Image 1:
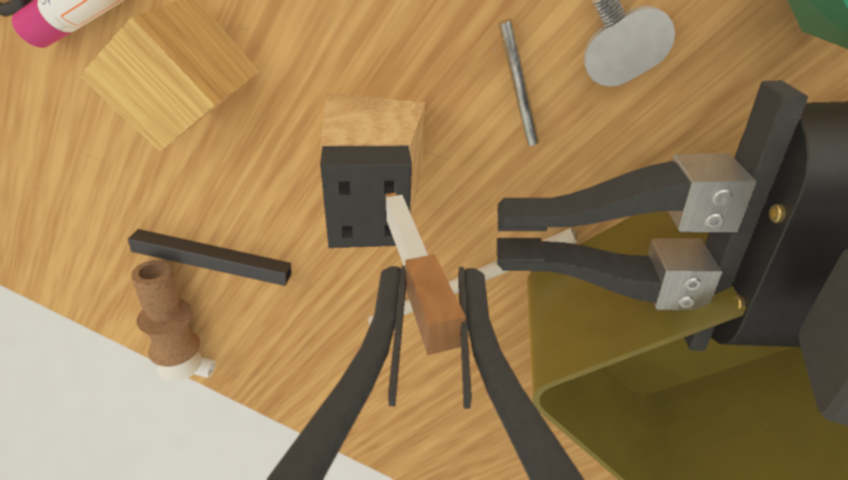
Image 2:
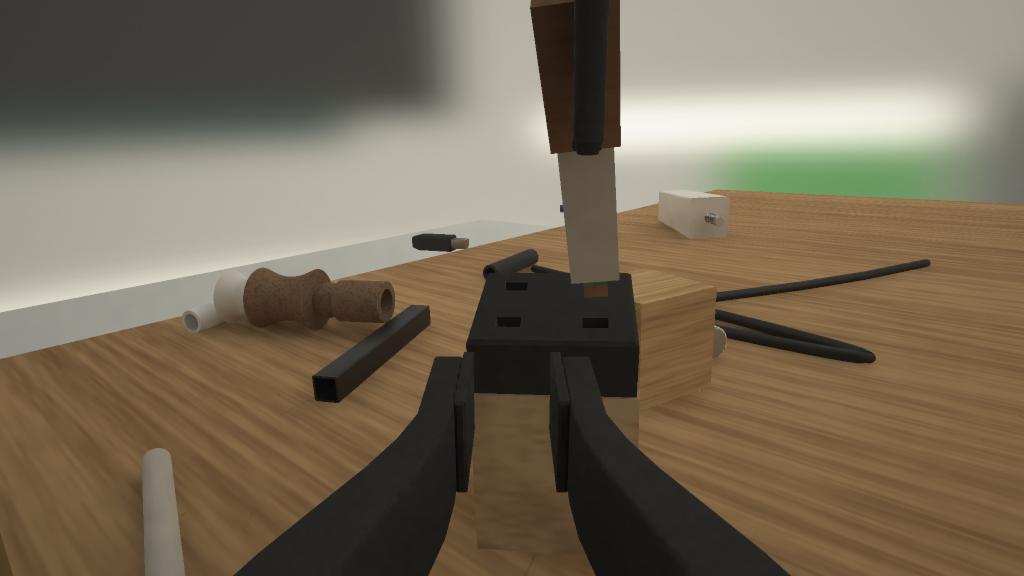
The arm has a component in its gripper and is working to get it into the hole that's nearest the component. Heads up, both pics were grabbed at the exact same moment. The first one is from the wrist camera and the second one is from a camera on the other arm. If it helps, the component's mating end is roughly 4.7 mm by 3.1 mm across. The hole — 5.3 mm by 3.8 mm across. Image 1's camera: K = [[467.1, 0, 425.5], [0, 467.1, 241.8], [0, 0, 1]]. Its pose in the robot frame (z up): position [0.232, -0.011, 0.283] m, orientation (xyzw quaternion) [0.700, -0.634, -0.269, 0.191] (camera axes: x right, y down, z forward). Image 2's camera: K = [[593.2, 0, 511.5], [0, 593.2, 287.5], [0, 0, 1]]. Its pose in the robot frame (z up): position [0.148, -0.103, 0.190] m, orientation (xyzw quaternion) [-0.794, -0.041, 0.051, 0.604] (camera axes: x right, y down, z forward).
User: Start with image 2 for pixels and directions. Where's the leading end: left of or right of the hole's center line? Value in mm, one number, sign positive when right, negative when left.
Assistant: 0.1

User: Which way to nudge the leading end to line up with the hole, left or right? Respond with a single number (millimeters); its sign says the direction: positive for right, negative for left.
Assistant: -0.1

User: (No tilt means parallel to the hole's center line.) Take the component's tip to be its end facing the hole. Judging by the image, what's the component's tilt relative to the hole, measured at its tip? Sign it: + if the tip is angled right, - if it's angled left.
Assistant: 3.6°

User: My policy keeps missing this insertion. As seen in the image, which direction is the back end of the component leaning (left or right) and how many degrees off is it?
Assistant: Left, 3.6 degrees

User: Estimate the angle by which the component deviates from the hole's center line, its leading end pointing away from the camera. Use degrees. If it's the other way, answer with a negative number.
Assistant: 10.3

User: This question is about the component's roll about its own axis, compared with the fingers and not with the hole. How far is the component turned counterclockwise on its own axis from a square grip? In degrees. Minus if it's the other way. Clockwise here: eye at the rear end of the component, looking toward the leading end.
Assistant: -1.1

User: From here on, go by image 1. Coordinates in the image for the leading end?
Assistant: [390, 199]

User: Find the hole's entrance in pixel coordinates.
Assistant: [389, 187]

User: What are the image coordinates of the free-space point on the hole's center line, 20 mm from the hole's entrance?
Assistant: [393, 222]

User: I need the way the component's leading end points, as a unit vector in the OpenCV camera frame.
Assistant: [-0.29, -0.65, 0.70]

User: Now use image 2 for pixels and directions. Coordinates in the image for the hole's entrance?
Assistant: [595, 322]

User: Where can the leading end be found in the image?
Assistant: [595, 292]

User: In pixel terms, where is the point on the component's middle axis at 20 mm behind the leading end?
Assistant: [589, 208]

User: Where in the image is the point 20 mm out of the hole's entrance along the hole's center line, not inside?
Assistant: [596, 235]

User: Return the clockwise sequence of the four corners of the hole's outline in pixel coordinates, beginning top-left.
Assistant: [582, 317], [608, 318], [608, 328], [582, 327]

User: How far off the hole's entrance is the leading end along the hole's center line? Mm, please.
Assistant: 7.3 mm

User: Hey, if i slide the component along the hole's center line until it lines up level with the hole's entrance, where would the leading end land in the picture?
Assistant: [595, 322]

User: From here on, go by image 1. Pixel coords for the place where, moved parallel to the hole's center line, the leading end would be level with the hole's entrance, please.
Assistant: [389, 187]
